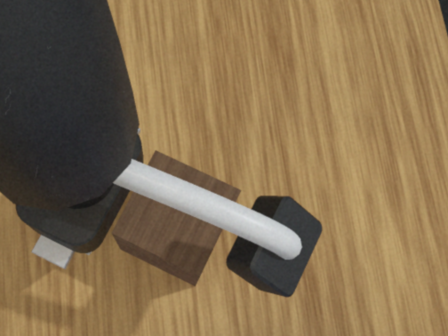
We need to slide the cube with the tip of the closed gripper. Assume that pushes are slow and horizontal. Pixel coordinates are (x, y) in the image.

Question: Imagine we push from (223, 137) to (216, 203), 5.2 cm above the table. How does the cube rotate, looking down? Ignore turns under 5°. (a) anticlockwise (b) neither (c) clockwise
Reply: c
